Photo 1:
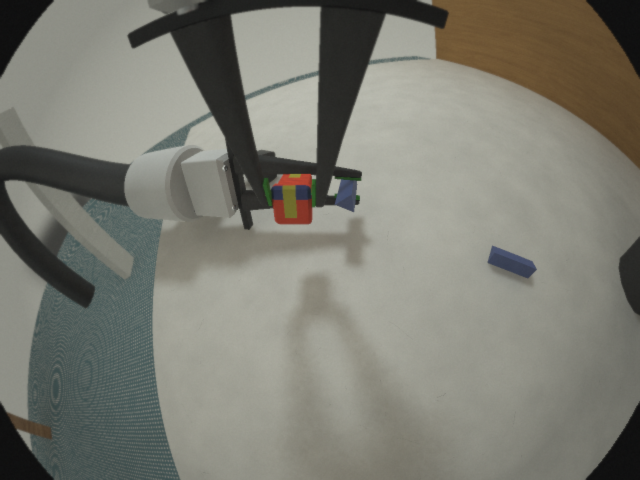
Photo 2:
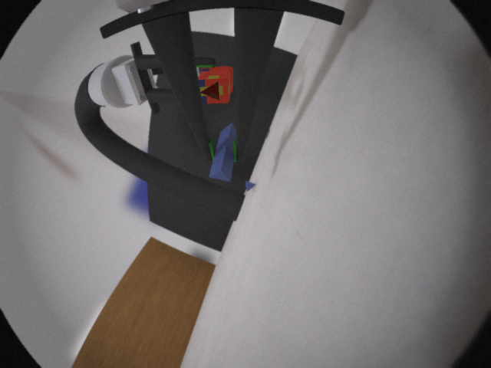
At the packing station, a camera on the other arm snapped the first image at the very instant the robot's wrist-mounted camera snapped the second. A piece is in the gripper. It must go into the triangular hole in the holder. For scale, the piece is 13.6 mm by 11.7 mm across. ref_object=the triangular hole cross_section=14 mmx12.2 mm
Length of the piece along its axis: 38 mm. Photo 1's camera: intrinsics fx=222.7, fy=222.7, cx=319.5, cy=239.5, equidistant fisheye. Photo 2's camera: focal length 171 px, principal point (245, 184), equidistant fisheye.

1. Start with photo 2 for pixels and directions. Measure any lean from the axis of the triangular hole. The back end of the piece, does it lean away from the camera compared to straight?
Yes
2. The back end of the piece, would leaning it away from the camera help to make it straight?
No
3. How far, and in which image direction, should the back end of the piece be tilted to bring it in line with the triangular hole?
5.5° to the right
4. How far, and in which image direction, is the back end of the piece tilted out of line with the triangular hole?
5.5° to the left
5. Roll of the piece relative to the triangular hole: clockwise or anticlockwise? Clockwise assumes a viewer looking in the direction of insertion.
anticlockwise
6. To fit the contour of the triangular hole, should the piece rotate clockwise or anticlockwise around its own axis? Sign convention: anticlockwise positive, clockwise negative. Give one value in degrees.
-19.6
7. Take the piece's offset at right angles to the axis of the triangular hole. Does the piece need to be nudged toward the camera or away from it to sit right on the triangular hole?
Toward it
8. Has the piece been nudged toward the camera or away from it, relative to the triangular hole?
Away from it
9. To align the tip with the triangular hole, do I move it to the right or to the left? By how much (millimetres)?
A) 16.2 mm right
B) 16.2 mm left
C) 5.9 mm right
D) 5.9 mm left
B
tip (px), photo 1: (346, 204)
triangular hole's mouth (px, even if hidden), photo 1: (297, 189)
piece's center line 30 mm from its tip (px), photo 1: (350, 182)
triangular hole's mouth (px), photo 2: (212, 91)
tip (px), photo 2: (230, 130)
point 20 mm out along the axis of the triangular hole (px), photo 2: (207, 107)
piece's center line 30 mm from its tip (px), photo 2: (222, 164)
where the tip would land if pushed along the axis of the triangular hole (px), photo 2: (230, 128)
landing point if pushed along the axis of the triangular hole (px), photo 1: (346, 205)
